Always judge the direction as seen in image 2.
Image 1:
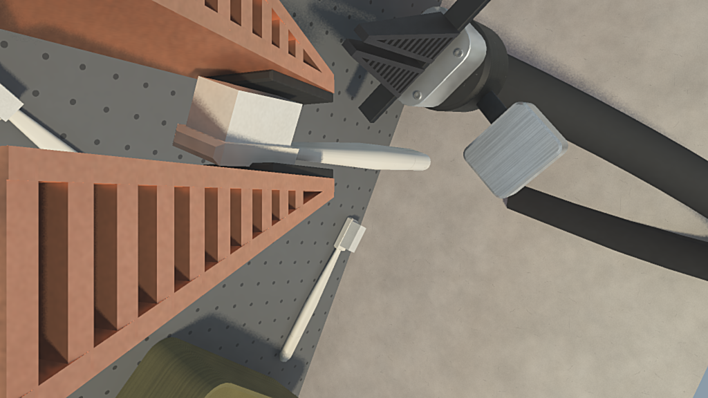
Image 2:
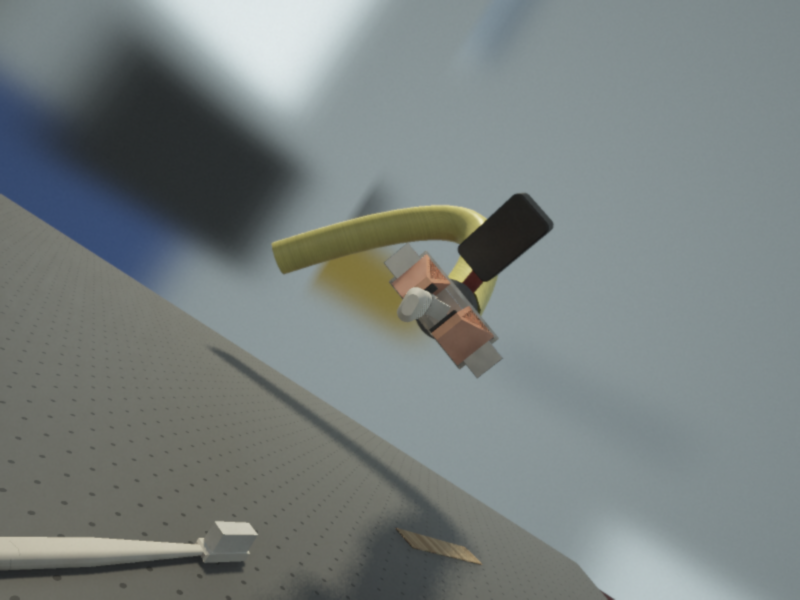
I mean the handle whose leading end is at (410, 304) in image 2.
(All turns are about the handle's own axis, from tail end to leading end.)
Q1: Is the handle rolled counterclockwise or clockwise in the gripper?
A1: Counterclockwise
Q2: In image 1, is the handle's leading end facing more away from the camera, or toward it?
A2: Away
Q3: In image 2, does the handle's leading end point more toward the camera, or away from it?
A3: Toward
